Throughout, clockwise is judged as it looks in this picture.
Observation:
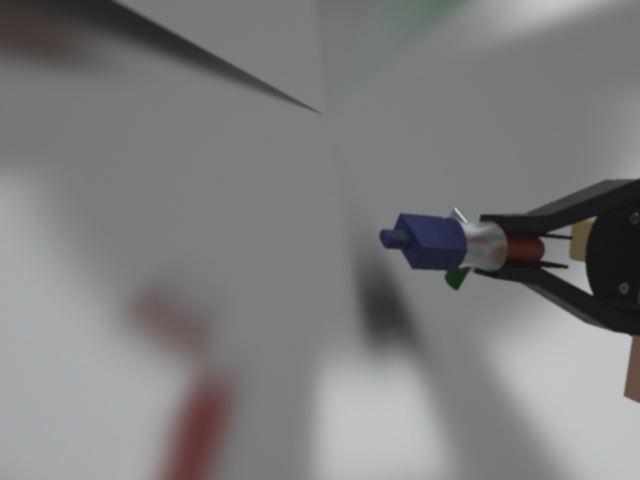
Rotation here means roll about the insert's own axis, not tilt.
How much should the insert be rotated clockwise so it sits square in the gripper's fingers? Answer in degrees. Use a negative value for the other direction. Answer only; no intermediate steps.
-31

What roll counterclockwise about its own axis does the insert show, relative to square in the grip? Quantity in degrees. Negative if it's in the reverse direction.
-31
